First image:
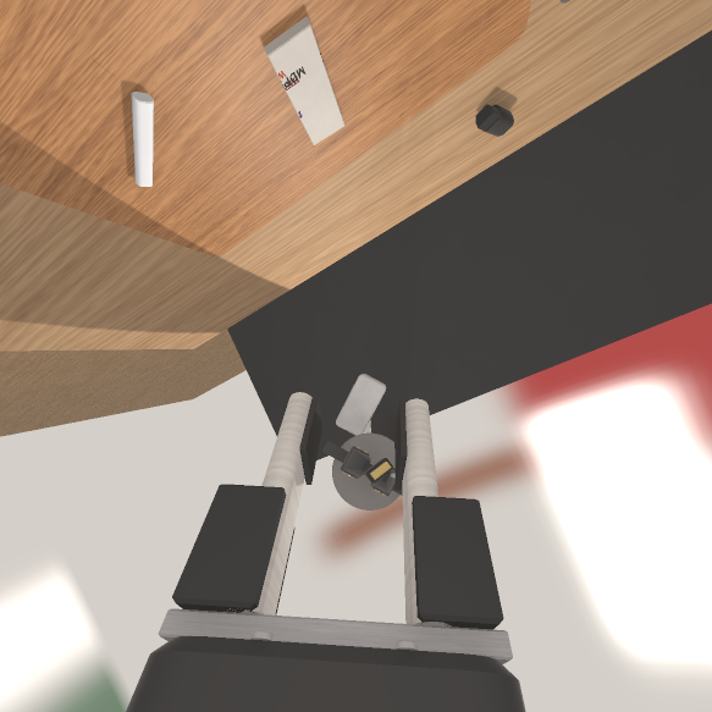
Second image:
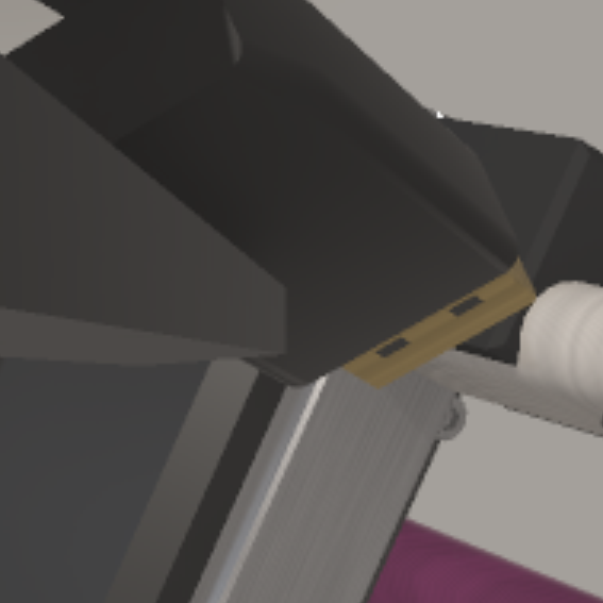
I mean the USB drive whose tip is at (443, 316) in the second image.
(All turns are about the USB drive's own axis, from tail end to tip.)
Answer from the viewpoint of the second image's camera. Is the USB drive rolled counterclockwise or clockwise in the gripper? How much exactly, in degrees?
counterclockwise, 25°

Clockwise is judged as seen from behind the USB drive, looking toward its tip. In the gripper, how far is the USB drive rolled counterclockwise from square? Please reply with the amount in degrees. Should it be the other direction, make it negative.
25

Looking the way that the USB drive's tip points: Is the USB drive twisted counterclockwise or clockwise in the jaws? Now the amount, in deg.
counterclockwise, 25°
